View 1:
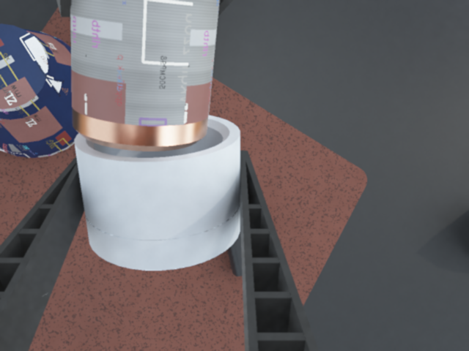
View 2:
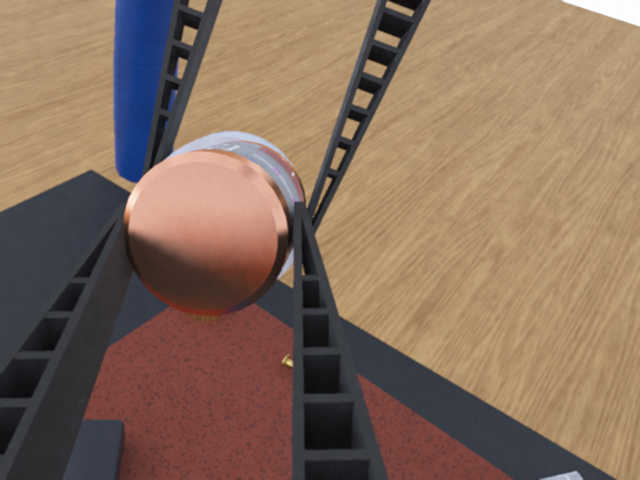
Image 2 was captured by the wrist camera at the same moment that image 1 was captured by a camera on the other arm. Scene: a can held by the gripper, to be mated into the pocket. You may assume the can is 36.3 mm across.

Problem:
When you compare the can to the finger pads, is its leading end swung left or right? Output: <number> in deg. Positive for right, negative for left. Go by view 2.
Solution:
6
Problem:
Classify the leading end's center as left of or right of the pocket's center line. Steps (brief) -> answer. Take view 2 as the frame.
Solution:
Leading end at (243, 204), pocket at (224, 219)
Gap along the axis ≈ 2.1 mm
Pushed straight in, it lands at (244, 203)
Its miss has a component of 20.2 px right
Scale that way ≈ 3.47 px/mm
Offset = 20.2 / 3.47 = 5.8 mm
So: Right
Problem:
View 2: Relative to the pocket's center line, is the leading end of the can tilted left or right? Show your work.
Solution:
Leading end at (243, 204)
30 mm back along its center line: (220, 223)
If it were straight, that would be at (235, 224)
The difference has a component of 15.4 px left
At about 4.2 px/mm, that's 15.4 / 4.2 = 3.7 mm
Its back end leans asin(3.7 / 30) = 7° that way, so its leading end points right
So: Right
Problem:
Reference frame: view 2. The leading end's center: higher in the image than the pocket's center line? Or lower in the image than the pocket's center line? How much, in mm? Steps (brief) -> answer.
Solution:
Leading end at (243, 204), pocket at (224, 219)
Gap along the axis ≈ 2.1 mm
Pushed straight in, it lands at (244, 203)
Its miss has a component of 16.0 px up in the image
Scale that way ≈ 3.41 px/mm
Offset = 16.0 / 3.41 = 4.7 mm
So: Higher, 4.7 mm
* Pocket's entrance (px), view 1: (159, 133)
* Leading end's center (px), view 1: (141, 132)
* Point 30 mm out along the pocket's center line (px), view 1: (151, 25)
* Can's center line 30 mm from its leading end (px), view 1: (145, 19)
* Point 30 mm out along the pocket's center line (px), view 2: (212, 241)
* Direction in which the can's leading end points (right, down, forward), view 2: [0.08, -0.22, 0.97]
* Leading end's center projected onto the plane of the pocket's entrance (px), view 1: (141, 140)
